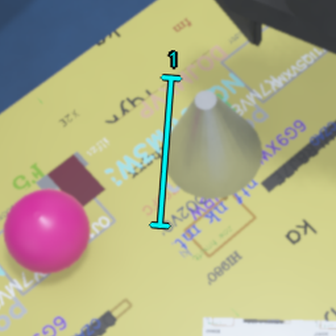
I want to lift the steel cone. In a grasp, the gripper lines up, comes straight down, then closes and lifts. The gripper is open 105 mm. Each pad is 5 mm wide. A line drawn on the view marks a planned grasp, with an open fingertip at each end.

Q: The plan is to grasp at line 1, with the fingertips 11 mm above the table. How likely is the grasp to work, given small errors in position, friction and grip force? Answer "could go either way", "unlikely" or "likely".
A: unlikely
